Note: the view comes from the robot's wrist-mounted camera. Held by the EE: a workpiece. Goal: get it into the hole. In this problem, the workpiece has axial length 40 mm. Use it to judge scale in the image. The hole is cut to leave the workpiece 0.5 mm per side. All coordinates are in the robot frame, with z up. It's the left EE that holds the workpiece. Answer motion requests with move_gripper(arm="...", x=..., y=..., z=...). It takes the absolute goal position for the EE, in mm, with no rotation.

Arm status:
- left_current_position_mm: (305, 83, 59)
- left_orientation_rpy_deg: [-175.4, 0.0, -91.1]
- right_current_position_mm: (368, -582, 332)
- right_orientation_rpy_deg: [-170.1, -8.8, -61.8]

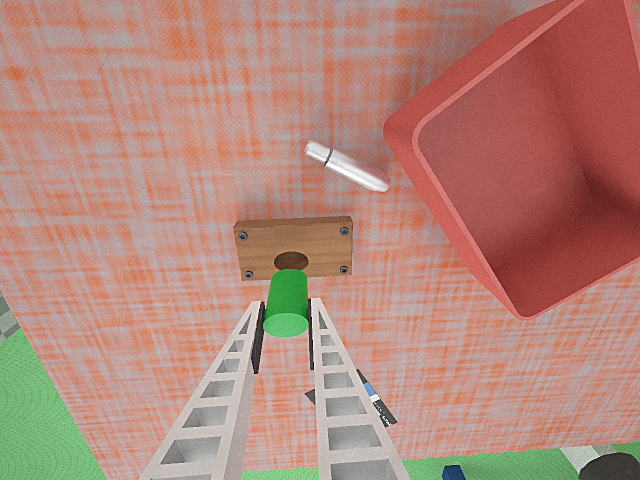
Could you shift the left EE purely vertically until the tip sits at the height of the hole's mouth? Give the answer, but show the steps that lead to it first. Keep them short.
Now at (305, 83, 59)
Move by (0, 0, -18)
x: 305 + 0 = 305
y: 83 + 0 = 83
z: 59 - 18 = 41
Answer: move_gripper(arm="left", x=305, y=83, z=41)
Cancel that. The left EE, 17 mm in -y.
move_gripper(arm="left", x=305, y=66, z=59)
